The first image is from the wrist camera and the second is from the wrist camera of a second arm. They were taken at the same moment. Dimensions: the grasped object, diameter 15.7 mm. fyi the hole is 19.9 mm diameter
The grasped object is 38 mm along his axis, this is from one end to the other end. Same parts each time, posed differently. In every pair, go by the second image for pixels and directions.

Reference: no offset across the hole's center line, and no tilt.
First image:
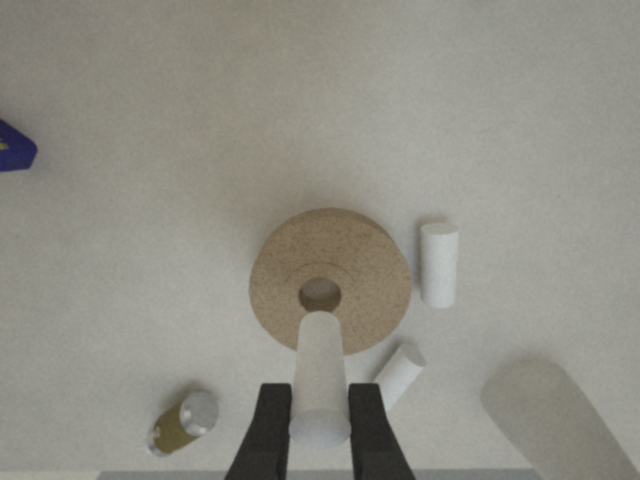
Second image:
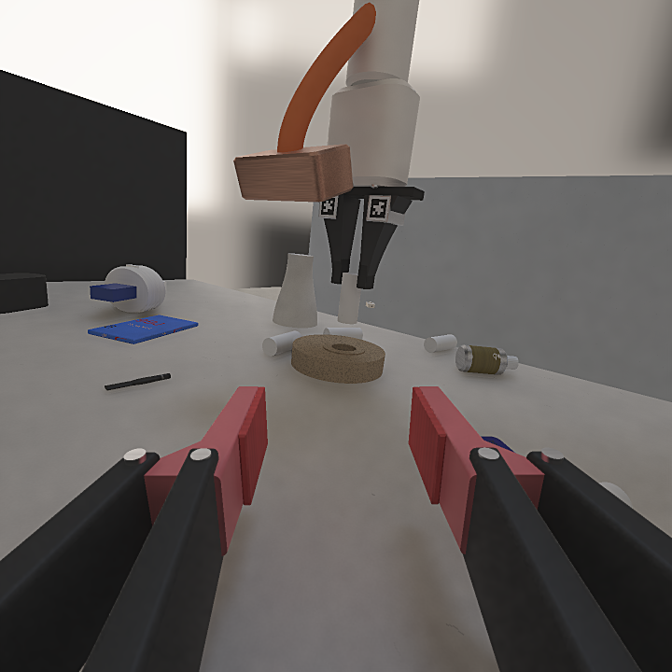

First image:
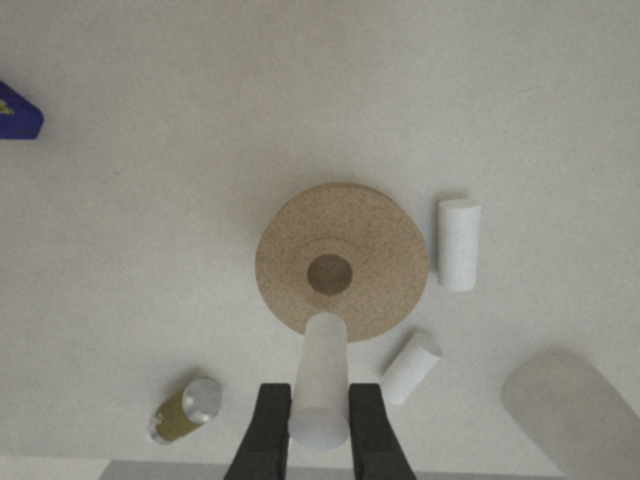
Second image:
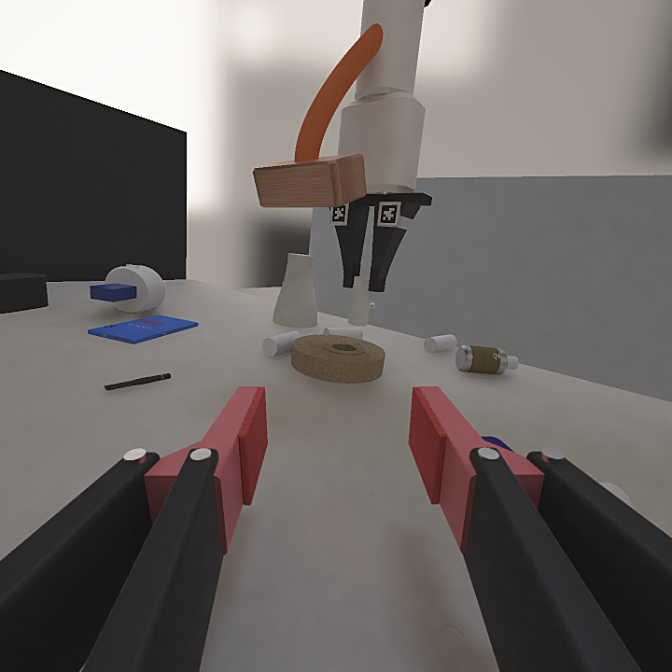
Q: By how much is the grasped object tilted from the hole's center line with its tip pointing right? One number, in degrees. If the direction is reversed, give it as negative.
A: -1
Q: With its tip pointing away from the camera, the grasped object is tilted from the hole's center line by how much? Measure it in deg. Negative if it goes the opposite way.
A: 2
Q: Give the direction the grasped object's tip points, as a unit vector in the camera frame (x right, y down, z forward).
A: [-0.13, 0.95, 0.28]
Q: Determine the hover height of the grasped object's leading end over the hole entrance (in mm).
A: 18

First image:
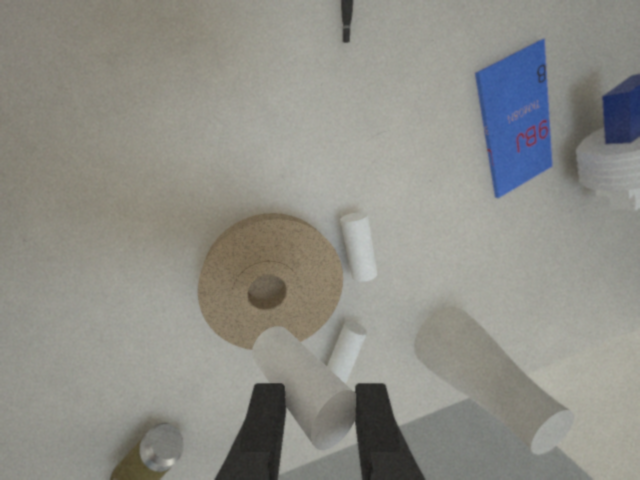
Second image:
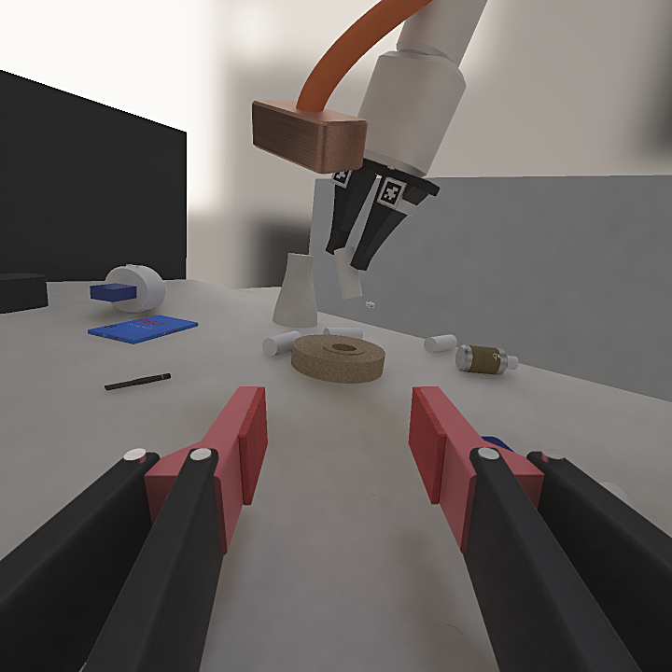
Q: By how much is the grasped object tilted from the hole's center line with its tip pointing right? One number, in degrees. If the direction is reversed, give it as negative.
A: 17
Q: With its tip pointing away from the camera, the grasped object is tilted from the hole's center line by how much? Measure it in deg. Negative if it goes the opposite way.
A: -8
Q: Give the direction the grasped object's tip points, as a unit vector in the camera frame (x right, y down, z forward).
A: [0.18, 0.98, 0.09]
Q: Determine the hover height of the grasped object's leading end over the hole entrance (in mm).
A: 41

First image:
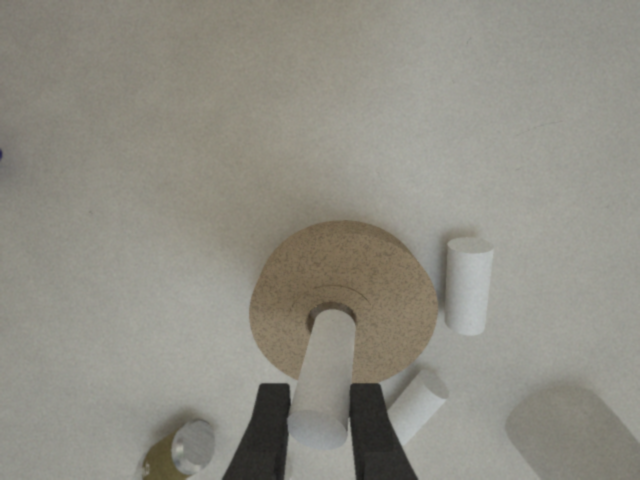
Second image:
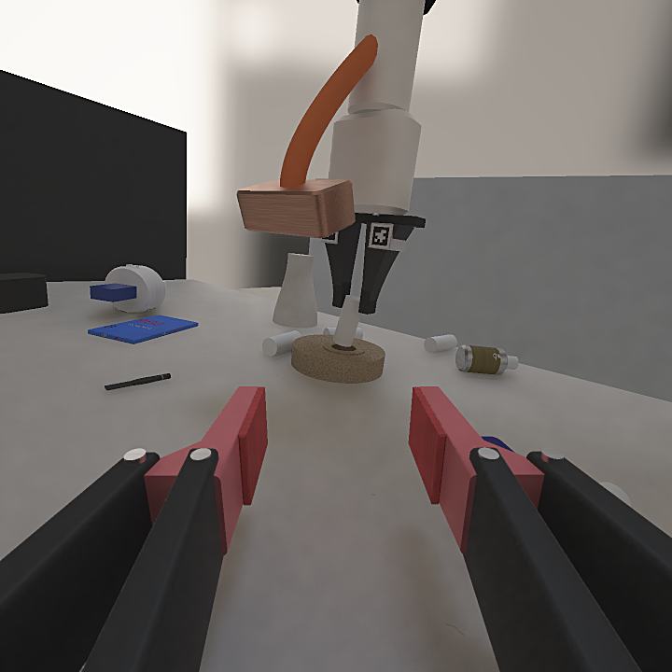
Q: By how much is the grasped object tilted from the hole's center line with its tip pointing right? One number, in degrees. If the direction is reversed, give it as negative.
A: -10
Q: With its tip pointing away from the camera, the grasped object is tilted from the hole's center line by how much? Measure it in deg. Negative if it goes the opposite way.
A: 4
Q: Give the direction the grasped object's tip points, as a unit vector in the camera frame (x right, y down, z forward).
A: [-0.27, 0.91, 0.31]
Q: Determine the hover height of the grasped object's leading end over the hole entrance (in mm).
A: 4

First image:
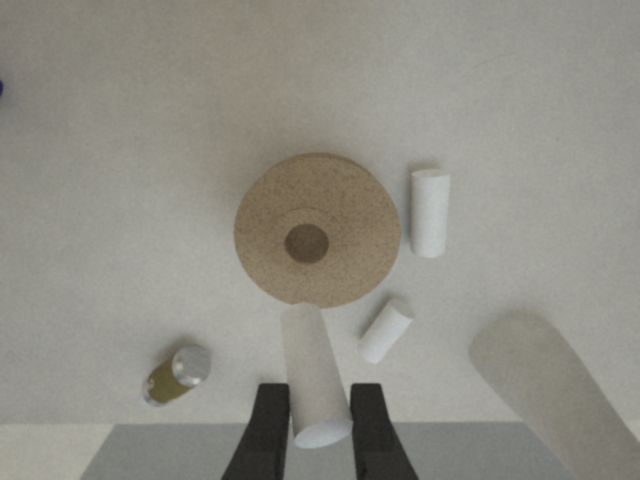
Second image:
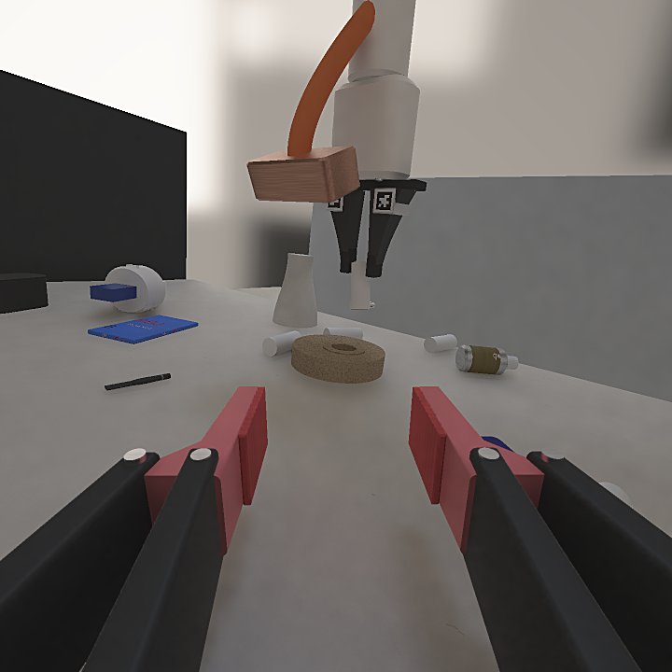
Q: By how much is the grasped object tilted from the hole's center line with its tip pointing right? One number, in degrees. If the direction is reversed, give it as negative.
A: 6
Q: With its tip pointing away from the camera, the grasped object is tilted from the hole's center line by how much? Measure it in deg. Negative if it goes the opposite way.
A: -14
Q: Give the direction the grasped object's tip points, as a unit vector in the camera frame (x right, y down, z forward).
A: [-0.02, 1.00, 0.01]
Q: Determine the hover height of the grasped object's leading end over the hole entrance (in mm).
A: 30

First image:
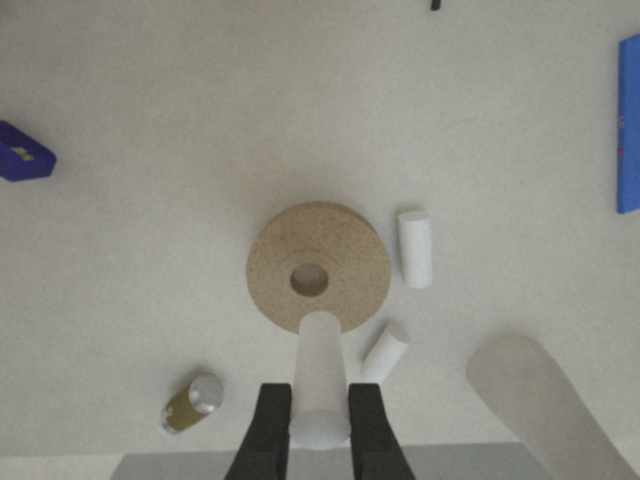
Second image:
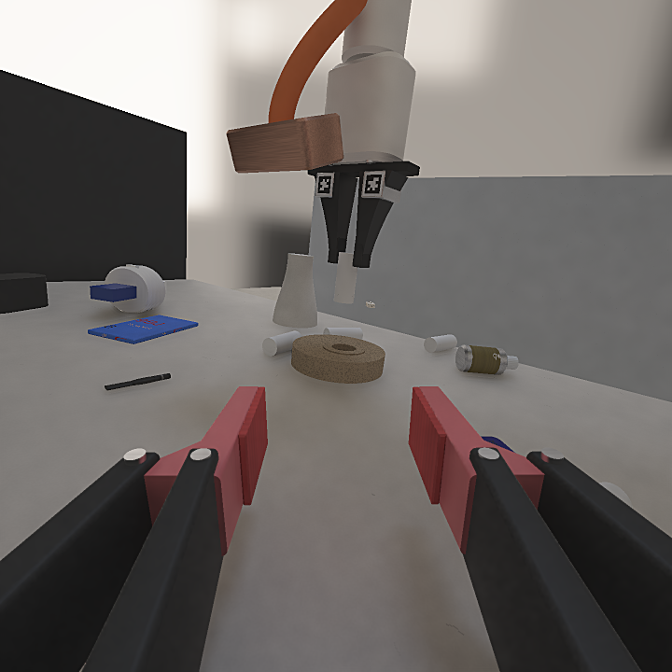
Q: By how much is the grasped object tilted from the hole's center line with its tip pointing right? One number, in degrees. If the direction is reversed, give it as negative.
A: 0
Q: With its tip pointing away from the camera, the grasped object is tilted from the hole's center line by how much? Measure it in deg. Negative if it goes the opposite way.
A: 0
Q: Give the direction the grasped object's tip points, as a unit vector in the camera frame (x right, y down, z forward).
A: [-0.11, 0.96, 0.25]
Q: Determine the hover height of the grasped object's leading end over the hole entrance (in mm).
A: 36
